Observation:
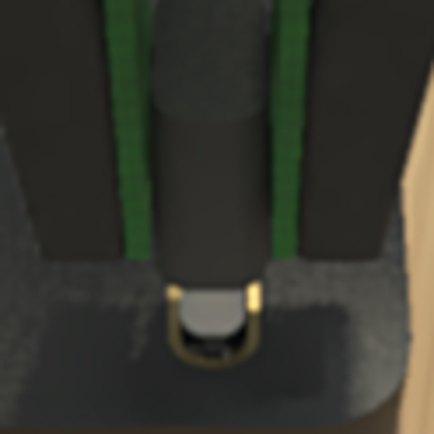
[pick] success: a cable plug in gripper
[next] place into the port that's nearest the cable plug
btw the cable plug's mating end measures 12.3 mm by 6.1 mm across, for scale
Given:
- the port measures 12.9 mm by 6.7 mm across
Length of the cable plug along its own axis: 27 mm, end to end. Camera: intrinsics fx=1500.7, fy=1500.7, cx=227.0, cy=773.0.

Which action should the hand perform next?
It's lined up and straight, so guide it straight in.
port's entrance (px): (214, 306)
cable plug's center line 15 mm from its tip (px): (211, 166)
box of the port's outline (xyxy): [179, 254, 248, 359]
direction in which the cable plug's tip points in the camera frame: [0.00, 0.39, 0.92]
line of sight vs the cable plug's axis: 41.1°
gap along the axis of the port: 3 mm
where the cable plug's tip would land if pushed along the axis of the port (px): (213, 307)
